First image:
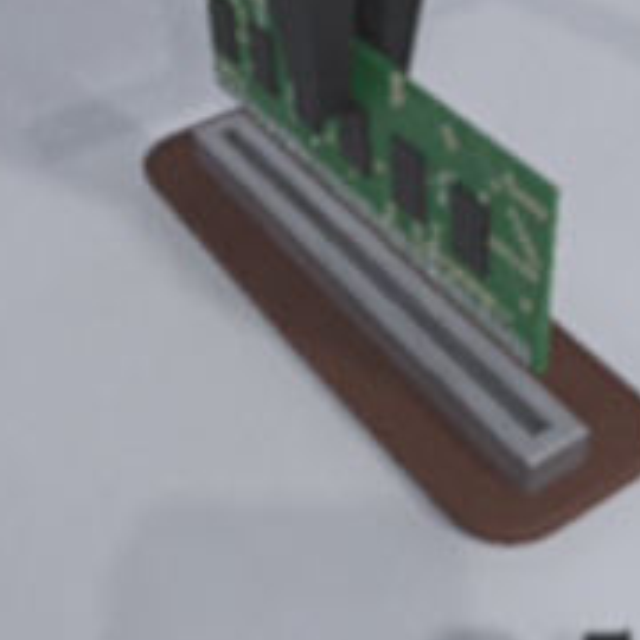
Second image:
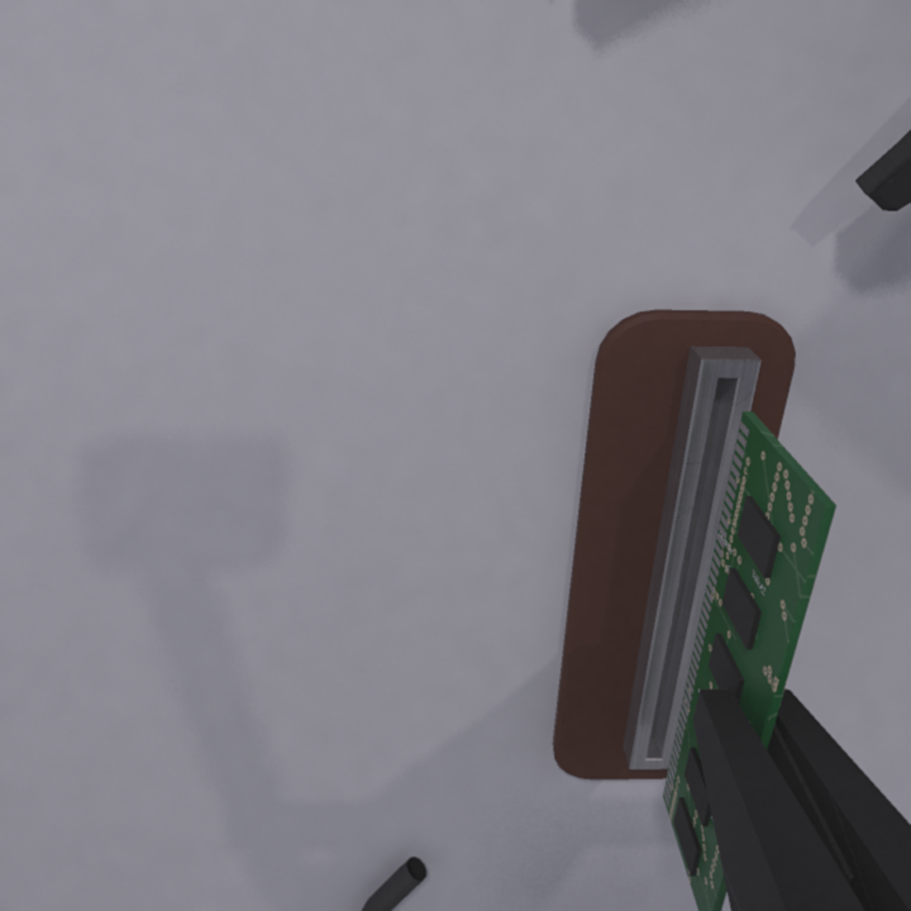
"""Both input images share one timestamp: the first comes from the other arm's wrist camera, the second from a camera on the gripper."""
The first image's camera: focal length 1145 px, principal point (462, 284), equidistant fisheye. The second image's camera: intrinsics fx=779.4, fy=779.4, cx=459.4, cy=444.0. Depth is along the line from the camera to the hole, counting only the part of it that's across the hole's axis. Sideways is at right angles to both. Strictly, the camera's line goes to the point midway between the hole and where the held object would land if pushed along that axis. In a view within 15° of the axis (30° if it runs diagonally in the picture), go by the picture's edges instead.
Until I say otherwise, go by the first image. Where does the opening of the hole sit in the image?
(357, 254)

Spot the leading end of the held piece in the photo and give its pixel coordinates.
(352, 203)

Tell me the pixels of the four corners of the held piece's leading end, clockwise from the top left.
(221, 89), (229, 86), (534, 361), (524, 366)

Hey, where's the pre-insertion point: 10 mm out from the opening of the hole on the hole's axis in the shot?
(354, 205)

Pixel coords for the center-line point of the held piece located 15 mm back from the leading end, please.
(347, 124)

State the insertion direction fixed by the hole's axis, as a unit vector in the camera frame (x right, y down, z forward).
[-0.01, 0.75, 0.66]

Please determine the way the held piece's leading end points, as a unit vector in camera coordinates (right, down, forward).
[-0.01, 0.75, 0.66]

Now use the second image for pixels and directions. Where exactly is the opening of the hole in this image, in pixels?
(686, 594)

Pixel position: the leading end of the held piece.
(700, 629)

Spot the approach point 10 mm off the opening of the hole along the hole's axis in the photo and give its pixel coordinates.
(701, 626)

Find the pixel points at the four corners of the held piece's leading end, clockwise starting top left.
(739, 423), (749, 423), (671, 787), (663, 787)

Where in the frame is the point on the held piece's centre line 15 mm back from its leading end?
(727, 685)

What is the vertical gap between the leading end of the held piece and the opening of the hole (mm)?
10.0 mm

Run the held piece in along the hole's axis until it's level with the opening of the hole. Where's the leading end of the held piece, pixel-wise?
(685, 597)

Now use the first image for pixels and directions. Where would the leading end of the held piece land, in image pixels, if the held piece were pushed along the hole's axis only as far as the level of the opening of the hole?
(355, 252)

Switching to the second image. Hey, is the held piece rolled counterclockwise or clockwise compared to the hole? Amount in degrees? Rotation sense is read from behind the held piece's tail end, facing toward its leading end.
0 degrees
